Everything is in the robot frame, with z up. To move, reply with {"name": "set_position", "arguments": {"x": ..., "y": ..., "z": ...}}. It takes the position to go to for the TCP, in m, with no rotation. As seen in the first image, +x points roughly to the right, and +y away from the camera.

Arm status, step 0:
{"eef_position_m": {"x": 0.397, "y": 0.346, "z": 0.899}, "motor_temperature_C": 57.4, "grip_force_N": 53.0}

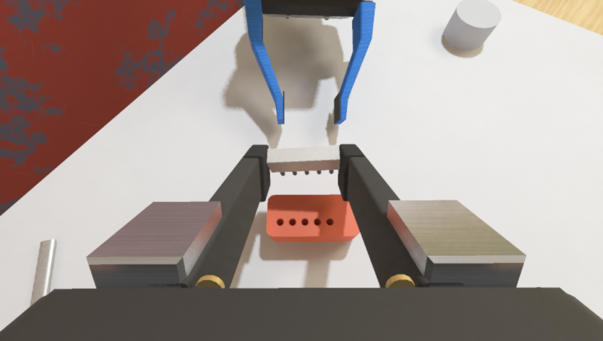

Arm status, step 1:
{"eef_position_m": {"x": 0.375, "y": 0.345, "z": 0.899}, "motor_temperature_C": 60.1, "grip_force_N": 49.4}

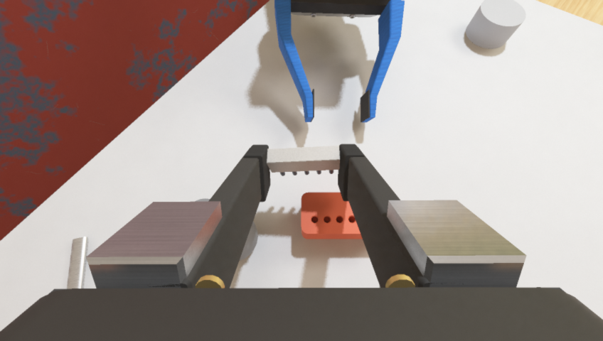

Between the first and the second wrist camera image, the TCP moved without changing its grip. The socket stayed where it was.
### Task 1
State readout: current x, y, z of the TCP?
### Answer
{"x": 0.375, "y": 0.345, "z": 0.899}
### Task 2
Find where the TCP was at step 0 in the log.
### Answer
{"x": 0.397, "y": 0.346, "z": 0.899}
